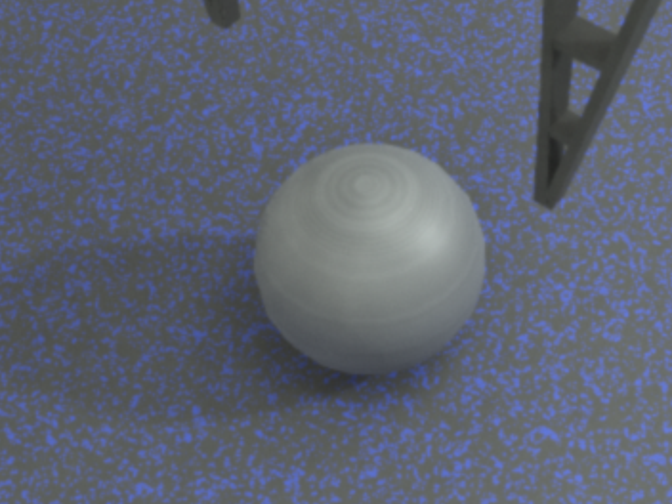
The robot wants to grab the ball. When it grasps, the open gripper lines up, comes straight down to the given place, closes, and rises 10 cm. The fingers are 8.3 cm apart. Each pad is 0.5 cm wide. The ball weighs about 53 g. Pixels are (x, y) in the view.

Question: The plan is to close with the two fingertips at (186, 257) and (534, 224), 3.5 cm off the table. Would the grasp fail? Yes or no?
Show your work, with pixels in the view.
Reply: Way in: clear.
The fingers overlap it by 2.1 cm from their tips.
Width at the pads: 5.3 cm
Once gripped, the pads press on it about 10° from head-on.
Weight: about 53 g
Center of mass: (370, 258), 0.0 cm horizontally from the middle of where it's gripped
The pads can hold that.
Answer: No
